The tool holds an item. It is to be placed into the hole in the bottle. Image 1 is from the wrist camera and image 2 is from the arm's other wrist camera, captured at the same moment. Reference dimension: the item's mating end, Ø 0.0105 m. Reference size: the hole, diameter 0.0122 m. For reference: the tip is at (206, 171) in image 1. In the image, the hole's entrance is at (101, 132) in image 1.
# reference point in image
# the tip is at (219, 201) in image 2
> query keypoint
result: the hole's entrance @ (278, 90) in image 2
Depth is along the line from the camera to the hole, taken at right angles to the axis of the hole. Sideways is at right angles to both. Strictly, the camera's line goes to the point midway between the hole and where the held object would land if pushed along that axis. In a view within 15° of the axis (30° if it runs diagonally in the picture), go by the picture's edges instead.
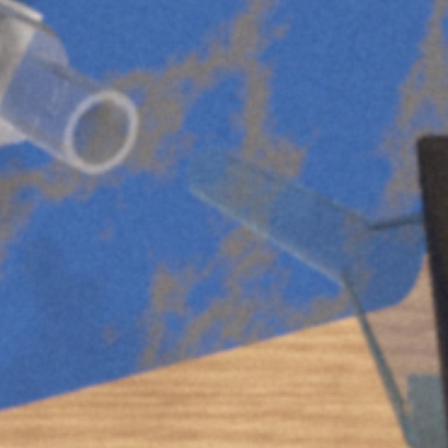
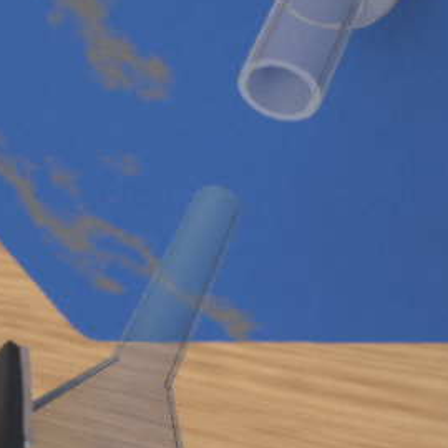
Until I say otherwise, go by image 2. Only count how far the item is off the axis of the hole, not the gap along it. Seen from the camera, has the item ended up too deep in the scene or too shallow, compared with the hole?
Too deep
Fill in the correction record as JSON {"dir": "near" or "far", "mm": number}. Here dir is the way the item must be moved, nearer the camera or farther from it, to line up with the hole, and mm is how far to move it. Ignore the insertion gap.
{"dir": "near", "mm": 3}
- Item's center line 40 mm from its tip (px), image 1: (388, 267)
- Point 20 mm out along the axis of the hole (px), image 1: (171, 170)
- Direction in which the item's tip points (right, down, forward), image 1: [-0.71, -0.29, 0.64]
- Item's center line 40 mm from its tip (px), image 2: (129, 396)
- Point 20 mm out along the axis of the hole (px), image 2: (241, 172)
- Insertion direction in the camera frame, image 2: [0.45, -0.79, 0.42]
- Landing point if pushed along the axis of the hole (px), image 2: (267, 99)
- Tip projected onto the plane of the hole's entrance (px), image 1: (118, 123)
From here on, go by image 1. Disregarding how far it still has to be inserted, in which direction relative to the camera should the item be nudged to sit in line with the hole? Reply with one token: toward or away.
toward
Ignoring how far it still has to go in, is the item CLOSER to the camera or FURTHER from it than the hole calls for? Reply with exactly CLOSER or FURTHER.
FURTHER
